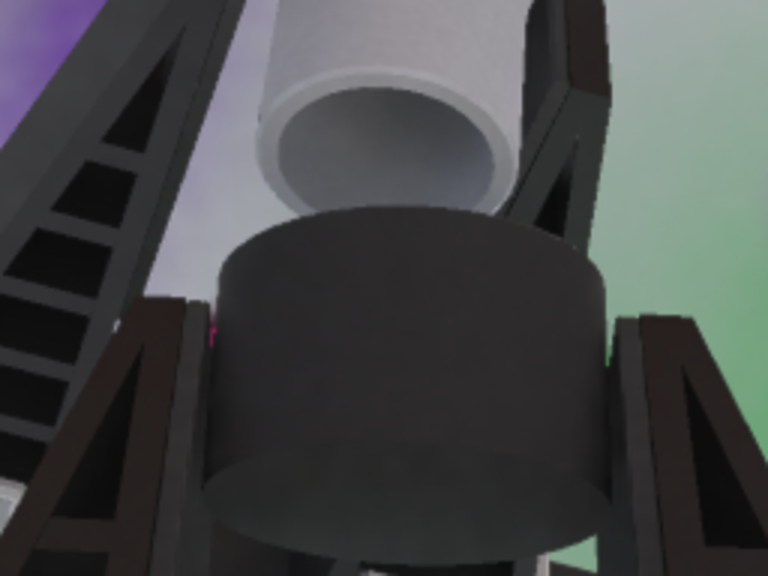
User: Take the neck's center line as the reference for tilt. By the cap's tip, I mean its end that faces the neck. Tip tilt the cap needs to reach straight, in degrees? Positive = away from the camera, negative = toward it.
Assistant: +15°
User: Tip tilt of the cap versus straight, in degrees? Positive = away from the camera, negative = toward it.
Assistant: -15°
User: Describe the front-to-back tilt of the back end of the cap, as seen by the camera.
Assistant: Leaning away from the camera
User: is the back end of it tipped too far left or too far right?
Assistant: right
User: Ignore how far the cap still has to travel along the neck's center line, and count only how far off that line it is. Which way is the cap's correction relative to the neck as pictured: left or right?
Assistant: Left
